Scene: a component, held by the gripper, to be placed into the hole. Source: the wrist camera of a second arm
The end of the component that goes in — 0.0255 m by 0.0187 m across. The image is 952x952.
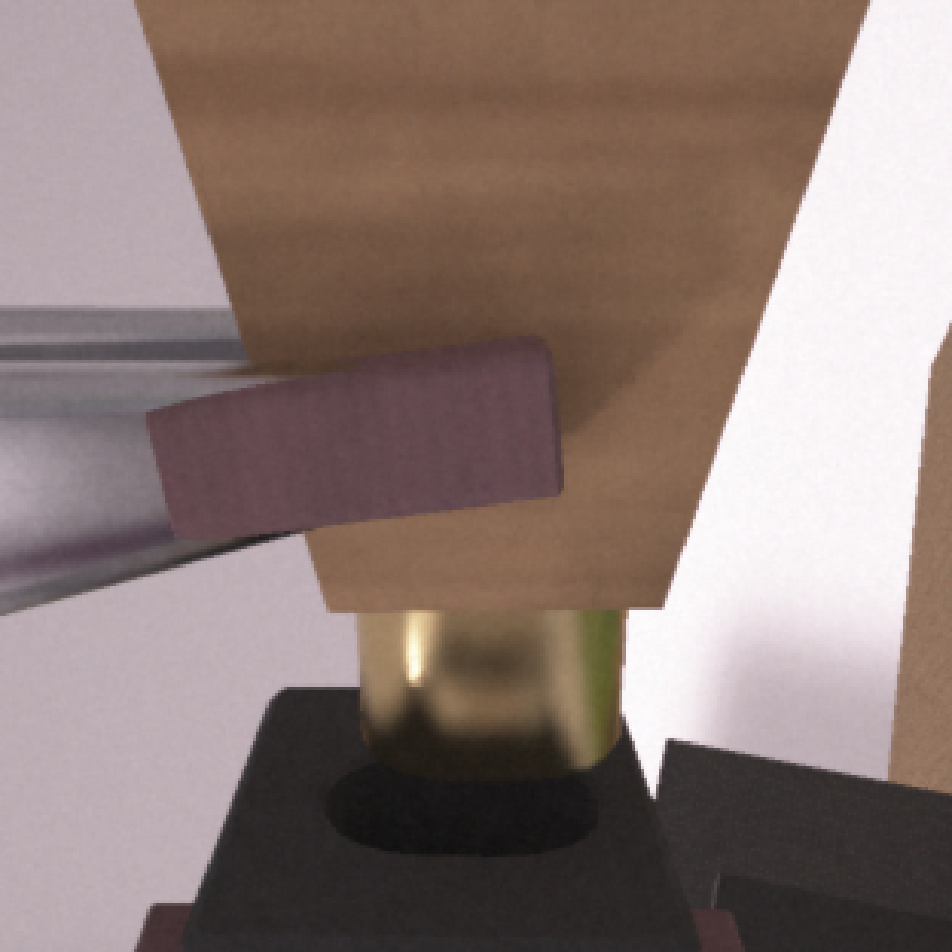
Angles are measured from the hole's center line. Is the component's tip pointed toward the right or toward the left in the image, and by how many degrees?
Toward the right, 1.7°
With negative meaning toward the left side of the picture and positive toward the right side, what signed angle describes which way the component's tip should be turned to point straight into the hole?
-1.7°
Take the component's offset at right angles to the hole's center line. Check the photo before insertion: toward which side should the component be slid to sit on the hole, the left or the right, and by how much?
The left, 3 mm
